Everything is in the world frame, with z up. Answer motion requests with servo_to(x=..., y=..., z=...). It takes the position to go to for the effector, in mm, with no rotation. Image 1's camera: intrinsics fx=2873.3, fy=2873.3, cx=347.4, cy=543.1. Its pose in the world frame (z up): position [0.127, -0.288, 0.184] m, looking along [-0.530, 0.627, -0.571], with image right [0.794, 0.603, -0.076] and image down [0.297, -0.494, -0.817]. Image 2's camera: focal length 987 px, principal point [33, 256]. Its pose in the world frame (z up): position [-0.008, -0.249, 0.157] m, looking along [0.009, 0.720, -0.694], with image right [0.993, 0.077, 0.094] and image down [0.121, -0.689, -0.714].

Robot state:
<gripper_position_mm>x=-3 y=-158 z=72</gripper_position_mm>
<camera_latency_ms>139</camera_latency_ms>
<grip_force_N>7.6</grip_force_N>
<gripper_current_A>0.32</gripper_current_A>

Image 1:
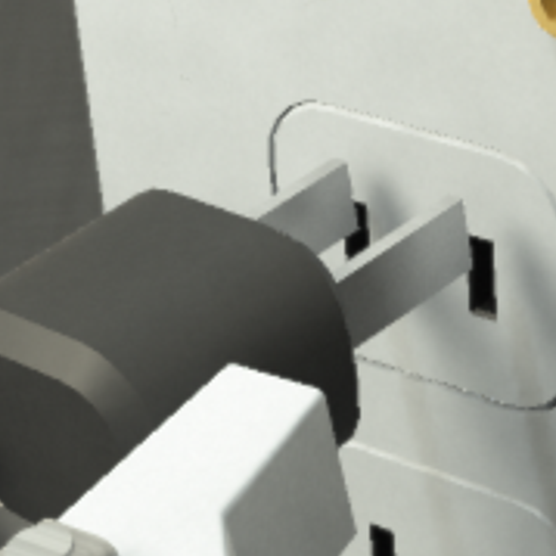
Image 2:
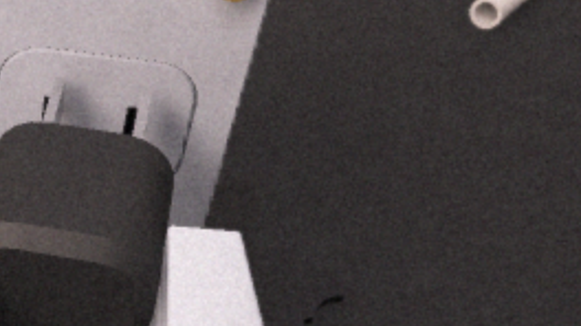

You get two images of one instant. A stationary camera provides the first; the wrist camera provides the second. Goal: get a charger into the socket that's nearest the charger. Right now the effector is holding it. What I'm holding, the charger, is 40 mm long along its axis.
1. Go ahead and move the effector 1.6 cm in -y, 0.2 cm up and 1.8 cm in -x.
servo_to(x=-21, y=-174, z=74)
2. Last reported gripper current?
0.32 A
